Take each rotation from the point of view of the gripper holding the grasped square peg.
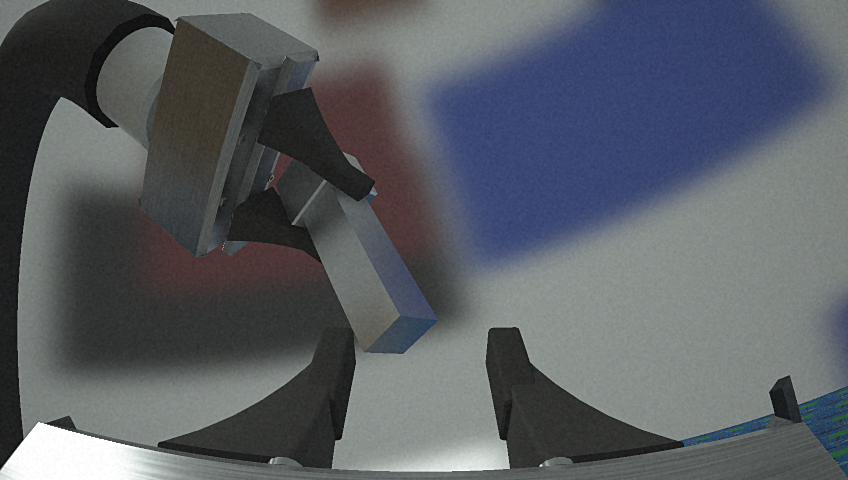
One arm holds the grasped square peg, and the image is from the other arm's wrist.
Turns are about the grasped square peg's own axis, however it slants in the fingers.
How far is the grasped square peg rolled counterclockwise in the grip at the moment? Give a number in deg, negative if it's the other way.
14
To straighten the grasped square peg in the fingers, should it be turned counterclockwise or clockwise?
Clockwise
